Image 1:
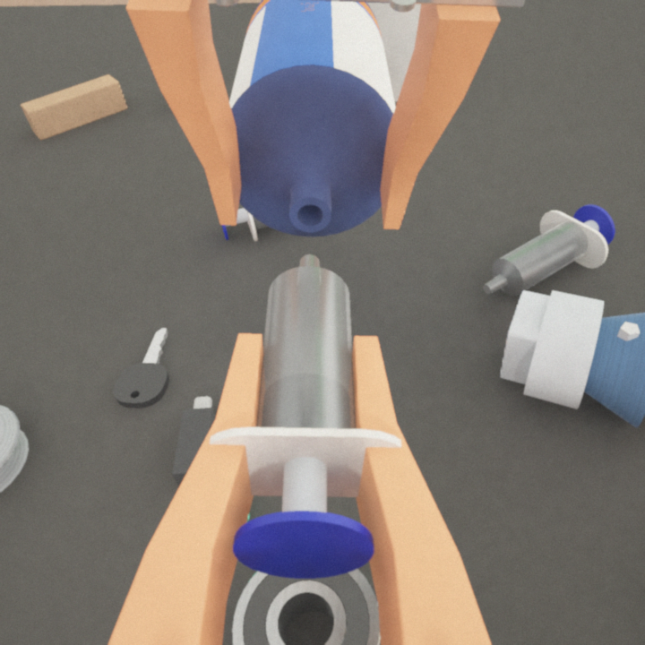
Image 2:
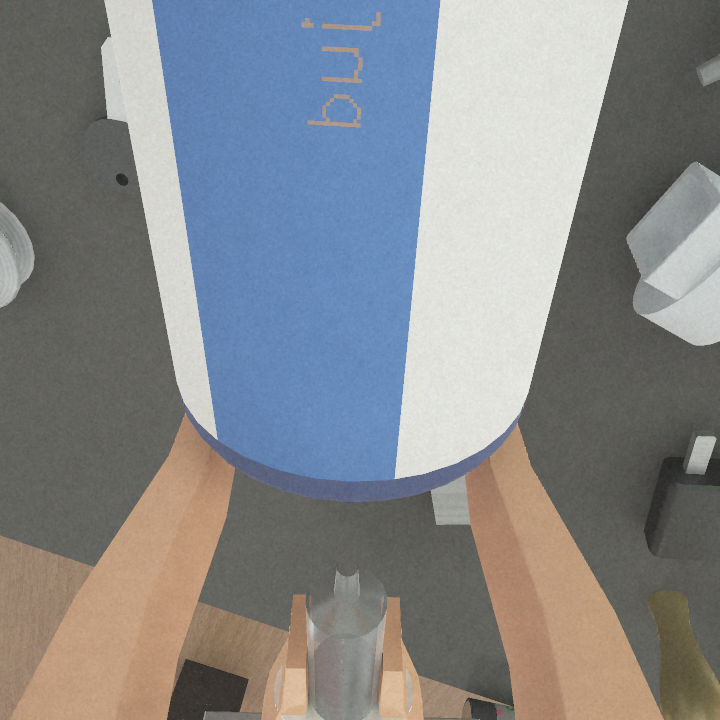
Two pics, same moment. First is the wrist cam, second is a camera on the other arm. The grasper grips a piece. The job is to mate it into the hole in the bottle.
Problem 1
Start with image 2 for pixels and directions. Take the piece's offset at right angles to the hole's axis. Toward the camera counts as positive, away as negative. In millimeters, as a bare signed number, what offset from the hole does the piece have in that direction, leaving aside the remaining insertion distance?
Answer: 3.3
